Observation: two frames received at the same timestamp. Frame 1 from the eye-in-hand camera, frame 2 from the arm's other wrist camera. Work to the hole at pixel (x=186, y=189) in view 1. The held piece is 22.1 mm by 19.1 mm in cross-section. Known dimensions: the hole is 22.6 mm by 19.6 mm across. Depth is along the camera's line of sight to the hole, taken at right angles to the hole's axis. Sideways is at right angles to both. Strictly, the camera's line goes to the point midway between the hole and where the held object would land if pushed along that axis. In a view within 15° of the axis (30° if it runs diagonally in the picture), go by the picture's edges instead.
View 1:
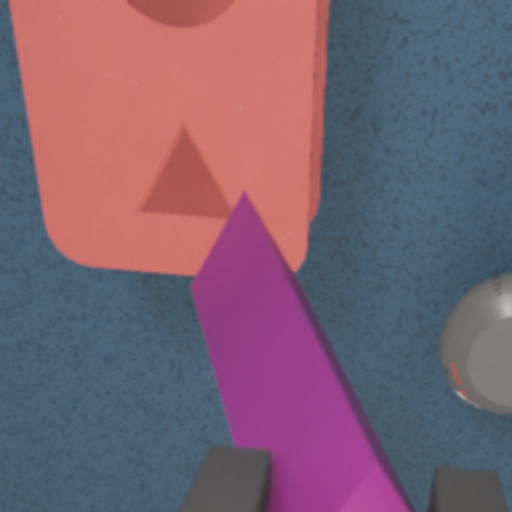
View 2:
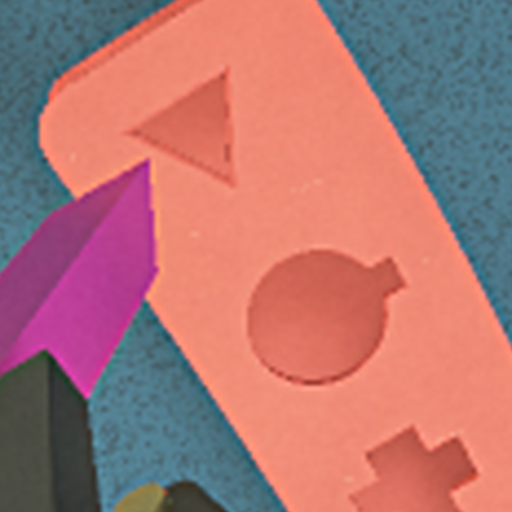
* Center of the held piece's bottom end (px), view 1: (244, 253)
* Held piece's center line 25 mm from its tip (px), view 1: (269, 312)
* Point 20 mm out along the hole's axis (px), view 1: (165, 220)
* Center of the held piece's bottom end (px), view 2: (118, 215)
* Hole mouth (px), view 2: (195, 128)
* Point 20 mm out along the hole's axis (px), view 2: (204, 146)
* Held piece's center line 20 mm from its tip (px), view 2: (84, 264)
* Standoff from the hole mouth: 32.4 mm
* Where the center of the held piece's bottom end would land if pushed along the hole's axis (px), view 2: (117, 176)
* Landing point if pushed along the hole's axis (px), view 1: (267, 197)
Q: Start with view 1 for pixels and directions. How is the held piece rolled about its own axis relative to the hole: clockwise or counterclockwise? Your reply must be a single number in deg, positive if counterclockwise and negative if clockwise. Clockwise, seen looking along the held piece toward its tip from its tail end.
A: 0
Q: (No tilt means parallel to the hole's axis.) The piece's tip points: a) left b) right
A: a
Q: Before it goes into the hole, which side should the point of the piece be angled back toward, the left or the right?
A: It should be angled back toward the right.
